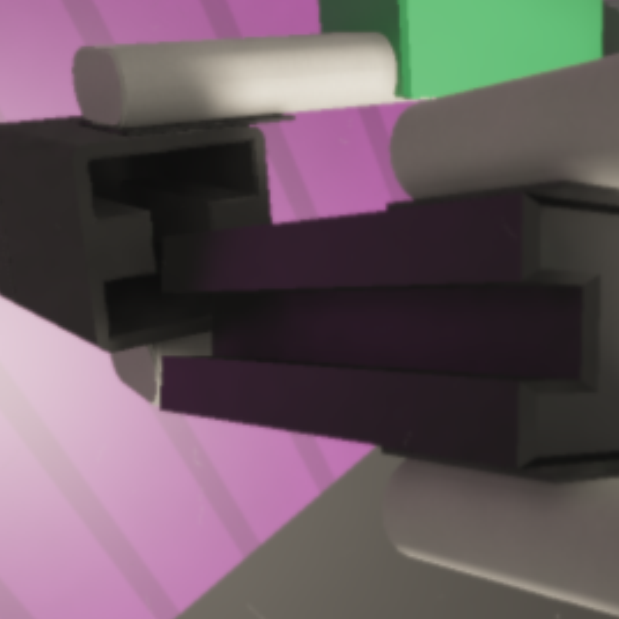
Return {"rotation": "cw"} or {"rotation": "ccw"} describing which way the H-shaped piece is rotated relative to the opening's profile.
{"rotation": "cw"}
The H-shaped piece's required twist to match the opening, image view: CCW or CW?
CCW
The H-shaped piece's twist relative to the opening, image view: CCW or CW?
CW
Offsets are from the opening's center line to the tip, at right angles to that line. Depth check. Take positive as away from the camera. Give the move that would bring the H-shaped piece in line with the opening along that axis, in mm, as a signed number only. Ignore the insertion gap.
-12
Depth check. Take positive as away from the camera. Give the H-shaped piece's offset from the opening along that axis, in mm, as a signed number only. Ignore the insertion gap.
+12
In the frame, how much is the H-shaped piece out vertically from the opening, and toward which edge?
10 mm, toward the bottom edge
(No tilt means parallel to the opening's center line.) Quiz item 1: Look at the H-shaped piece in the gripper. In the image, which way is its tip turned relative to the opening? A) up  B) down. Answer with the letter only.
B
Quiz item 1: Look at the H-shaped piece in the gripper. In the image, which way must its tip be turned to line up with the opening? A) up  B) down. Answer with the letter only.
A
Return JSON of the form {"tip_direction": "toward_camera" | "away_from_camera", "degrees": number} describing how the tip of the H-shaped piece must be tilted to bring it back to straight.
{"tip_direction": "toward_camera", "degrees": 4}
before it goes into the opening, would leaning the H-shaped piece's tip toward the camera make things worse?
no
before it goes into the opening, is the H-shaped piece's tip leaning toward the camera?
no
